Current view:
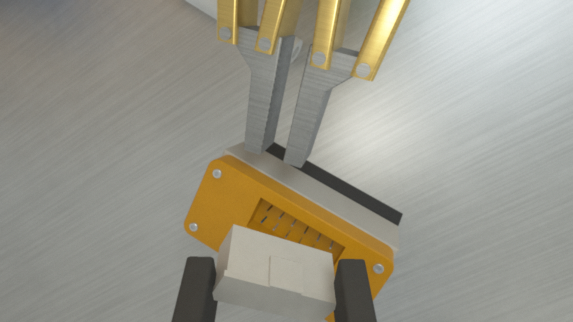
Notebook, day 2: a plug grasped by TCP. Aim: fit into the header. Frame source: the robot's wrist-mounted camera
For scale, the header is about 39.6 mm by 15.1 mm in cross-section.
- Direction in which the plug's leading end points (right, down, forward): [0.00, -0.65, 0.76]
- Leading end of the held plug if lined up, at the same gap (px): x=283, y=253

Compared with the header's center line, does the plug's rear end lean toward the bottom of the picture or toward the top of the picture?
Down
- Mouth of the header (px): x=294, y=236

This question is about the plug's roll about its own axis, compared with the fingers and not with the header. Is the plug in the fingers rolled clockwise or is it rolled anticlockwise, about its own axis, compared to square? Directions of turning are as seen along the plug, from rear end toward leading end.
Clockwise

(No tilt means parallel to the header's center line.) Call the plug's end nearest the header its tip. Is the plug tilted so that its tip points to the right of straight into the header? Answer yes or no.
no

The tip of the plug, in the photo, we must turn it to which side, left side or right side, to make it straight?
right

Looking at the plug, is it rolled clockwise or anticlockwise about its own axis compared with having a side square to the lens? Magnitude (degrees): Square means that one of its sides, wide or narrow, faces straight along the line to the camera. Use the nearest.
Clockwise, 24°
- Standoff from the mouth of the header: 16.1 mm

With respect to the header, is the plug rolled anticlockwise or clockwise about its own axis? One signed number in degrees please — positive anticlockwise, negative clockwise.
-4

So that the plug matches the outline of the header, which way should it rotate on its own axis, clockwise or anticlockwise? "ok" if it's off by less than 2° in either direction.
Anticlockwise

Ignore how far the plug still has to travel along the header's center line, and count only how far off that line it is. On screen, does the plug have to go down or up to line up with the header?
Down

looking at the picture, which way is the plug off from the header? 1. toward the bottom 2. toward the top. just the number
2
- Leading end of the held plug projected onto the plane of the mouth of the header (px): x=287, y=232
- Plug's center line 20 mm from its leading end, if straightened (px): x=257, y=277
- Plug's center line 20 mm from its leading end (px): x=275, y=301
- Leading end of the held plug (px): x=276, y=249
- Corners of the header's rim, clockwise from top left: x=260, y=197, x=345, y=247, x=328, y=275, x=246, y=226
